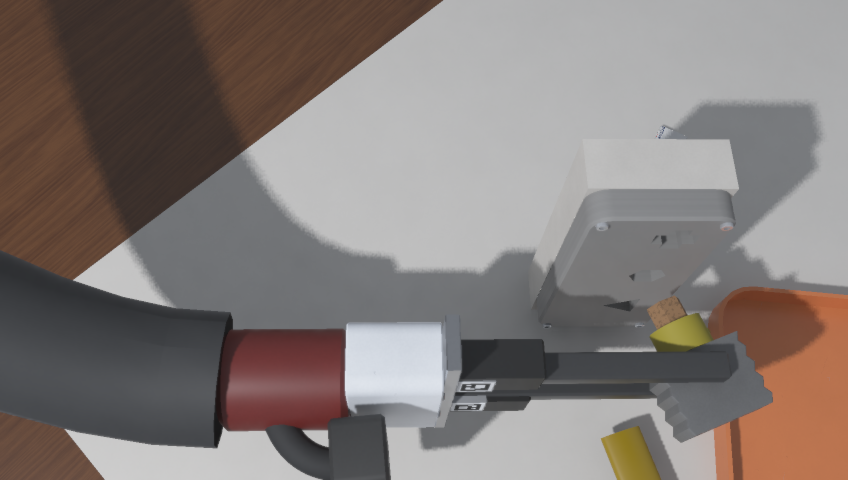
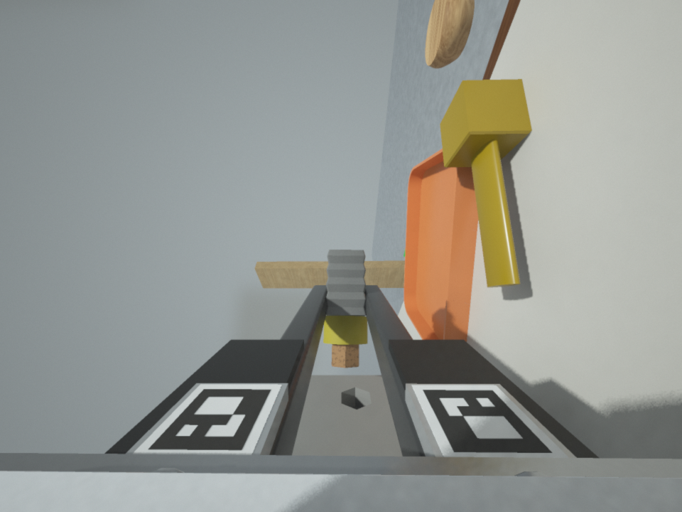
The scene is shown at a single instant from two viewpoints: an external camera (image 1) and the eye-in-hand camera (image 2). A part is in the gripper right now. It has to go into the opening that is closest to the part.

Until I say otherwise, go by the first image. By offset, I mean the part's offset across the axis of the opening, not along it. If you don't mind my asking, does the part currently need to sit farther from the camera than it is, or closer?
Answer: farther
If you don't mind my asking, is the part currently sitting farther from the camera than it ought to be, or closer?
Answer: closer
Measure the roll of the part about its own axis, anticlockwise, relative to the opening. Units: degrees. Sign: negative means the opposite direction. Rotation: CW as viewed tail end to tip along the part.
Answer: 0
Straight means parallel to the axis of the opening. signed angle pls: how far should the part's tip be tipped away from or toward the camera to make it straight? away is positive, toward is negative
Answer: +8°
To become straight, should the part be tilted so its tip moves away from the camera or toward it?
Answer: It should be tilted so its tip moves away from the camera.
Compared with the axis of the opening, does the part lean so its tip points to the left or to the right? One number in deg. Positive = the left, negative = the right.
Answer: 19
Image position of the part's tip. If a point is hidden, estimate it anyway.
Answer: [662, 303]
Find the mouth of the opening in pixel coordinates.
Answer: [647, 275]
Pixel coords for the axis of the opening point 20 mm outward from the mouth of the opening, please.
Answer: [652, 314]
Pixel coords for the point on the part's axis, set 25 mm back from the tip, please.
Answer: [687, 350]
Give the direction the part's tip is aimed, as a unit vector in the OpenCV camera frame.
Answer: [-0.37, -0.86, 0.35]
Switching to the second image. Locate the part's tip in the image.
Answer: [345, 365]
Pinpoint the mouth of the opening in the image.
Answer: [355, 397]
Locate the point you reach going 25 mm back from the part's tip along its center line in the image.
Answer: [345, 318]
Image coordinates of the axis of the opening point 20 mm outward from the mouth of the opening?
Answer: [355, 362]
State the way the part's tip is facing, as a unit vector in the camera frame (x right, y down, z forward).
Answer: [-0.01, 0.96, -0.28]
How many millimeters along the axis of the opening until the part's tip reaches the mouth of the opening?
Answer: 16.2 mm
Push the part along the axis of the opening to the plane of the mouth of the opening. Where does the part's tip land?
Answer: [345, 393]
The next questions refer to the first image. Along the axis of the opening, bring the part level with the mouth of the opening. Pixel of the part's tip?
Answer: [657, 271]
